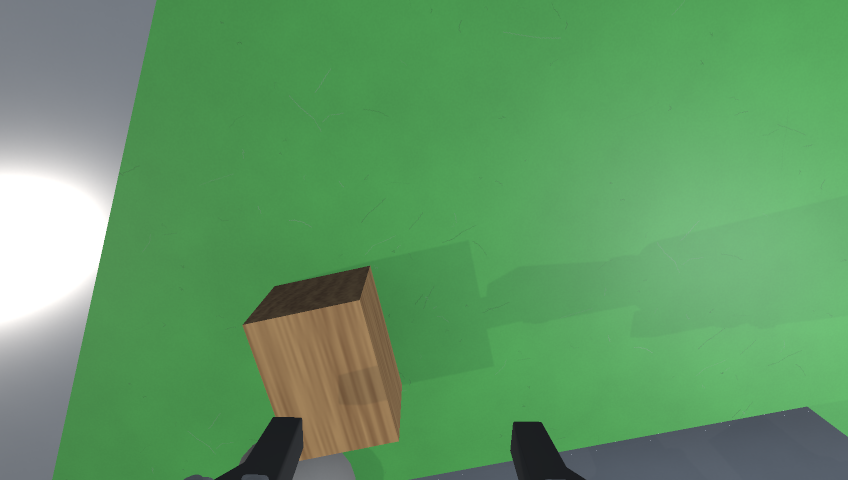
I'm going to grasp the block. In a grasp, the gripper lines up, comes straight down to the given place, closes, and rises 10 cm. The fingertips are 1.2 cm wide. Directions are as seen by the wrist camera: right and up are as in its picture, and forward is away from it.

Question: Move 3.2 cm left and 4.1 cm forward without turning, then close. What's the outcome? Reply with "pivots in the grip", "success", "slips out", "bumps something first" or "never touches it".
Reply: success

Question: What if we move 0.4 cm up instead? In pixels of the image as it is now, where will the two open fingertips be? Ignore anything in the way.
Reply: [302, 421] and [511, 424]

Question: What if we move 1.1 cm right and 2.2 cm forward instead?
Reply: [348, 408] and [530, 411]

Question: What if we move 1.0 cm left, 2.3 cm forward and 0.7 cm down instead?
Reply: [291, 426] and [472, 429]

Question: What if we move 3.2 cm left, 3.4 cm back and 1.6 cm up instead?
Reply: [136, 428] and [409, 433]

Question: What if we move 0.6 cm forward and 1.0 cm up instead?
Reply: [307, 396] and [508, 400]

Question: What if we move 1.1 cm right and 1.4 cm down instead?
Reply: [335, 476] and [544, 479]
